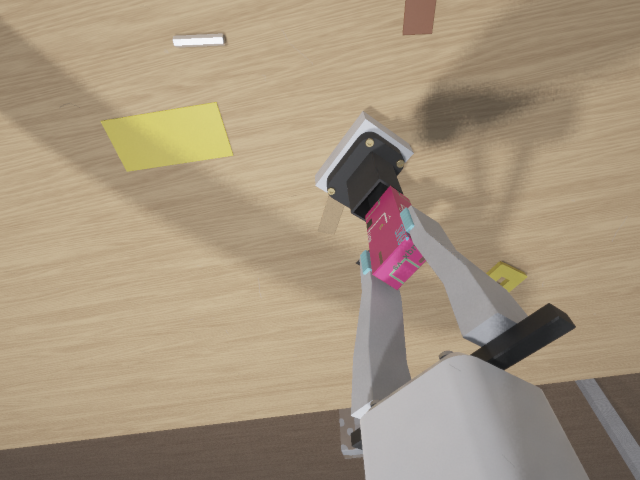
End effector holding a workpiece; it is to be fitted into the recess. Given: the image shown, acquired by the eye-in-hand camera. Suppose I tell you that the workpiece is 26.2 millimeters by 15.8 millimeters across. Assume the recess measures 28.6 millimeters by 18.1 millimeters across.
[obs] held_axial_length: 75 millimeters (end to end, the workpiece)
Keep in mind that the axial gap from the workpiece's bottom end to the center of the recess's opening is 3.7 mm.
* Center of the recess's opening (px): (376, 203)
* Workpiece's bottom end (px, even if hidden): (386, 207)
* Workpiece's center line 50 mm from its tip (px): (396, 241)
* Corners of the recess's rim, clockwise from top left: (380, 181), (401, 195), (373, 224), (353, 212)
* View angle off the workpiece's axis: 23°
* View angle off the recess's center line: 33°
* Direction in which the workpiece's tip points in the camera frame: [0.06, -0.45, 0.89]
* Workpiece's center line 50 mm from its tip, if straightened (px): (400, 255)
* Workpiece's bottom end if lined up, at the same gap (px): (377, 206)
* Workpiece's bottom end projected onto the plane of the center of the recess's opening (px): (385, 204)
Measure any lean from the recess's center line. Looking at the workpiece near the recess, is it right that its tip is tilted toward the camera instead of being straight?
No
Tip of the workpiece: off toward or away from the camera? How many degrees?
Away, 11°
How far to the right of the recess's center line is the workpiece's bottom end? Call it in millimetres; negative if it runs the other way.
6
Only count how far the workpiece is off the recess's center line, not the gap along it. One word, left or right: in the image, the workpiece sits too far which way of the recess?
right
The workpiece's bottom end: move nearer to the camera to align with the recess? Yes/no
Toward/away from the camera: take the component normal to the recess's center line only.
Yes
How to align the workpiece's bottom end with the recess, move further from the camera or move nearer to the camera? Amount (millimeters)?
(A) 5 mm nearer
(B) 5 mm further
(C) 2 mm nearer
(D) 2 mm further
C
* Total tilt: 11°
